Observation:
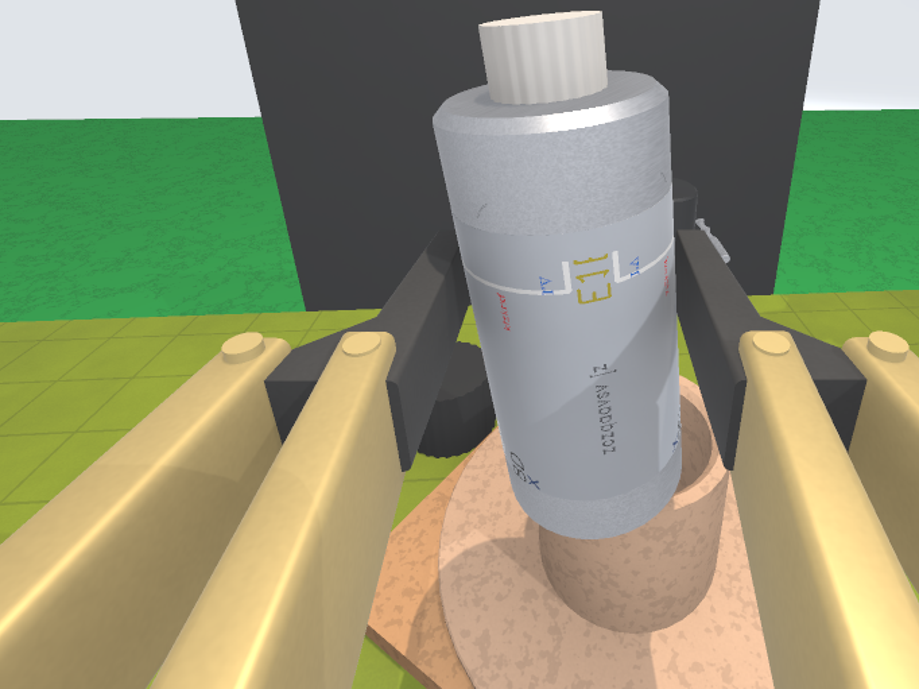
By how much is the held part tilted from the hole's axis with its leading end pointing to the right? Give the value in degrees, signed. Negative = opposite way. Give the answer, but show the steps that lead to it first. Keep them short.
Leading end at x=595, y=462
50 mm back along its center line: x=573, y=286
If it were straight, that would be at x=598, y=282
The difference has a component of 24.4 px to the left
At about 4.84 px/mm, that's 24.4 / 4.84 = 5.0 mm
Its top leans asin(5.0 / 50) = 6° that way, so its leading end points to the right
So: 6
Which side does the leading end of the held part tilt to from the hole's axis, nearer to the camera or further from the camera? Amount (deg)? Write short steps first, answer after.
If it were straight, the held part would be seen about 42° from end-on
It's seen about 41° from end-on
Its top leans 42 - 41 = 1° nearer to the camera, so its leading end points further from the camera
So: 1° further
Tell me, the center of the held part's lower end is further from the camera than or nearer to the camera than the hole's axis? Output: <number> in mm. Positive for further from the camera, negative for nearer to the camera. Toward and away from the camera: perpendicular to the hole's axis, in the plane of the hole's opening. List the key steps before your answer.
Leading end at x=595, y=462, hole at x=632, y=425
Gap along the axis ≈ 9.8 mm
Pushed straight in, it lands at x=595, y=492
Its miss has a component of 68.3 px nearer to the camera
Scale that way ≈ 2.99 px/mm
Offset = 68.3 / 2.99 = 22.8 mm
So: -22.8
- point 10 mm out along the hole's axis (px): x=633, y=398
